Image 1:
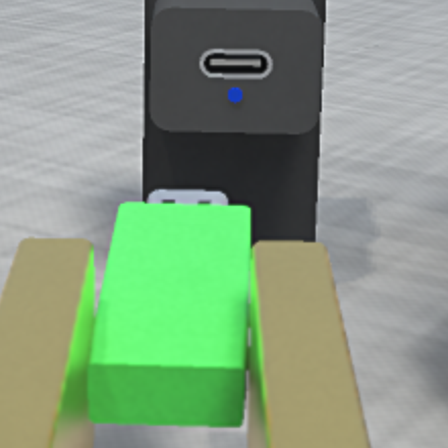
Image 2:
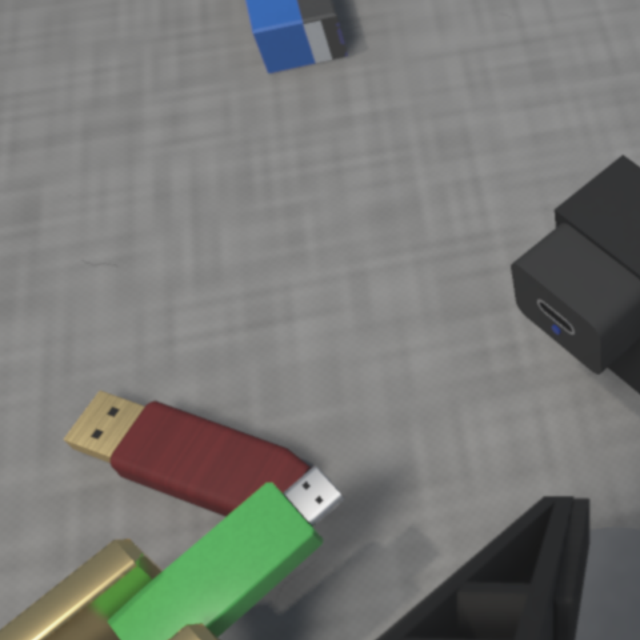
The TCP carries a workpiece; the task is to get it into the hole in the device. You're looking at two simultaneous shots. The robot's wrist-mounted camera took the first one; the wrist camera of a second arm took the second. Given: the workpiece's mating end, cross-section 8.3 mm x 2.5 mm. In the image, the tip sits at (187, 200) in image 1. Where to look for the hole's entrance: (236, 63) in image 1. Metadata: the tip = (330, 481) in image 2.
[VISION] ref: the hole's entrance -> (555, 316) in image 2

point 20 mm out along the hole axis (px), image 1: (239, 101)
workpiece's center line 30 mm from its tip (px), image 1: (171, 342)
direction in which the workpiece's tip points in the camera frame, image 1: [0.05, -0.35, 0.93]
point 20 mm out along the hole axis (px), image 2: (474, 386)
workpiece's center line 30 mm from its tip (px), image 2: (181, 611)
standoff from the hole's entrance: 47.9 mm
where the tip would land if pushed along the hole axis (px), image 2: (535, 309)
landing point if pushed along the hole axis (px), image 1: (192, 88)
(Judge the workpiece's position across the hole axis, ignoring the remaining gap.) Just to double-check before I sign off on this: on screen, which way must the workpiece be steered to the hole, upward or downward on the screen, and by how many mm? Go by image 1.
Upward, 3.4 mm
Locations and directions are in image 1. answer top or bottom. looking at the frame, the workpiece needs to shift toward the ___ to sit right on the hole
top
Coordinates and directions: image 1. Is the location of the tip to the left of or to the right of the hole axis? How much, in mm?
left, 5.8 mm
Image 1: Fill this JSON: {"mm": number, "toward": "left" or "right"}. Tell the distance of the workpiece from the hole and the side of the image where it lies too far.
{"mm": 5.8, "toward": "left"}
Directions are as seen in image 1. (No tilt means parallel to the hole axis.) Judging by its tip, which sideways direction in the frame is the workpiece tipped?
Right
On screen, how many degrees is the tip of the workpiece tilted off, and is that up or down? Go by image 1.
6°, up
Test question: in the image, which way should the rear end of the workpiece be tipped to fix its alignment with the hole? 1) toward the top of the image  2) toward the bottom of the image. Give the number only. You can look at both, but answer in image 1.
1
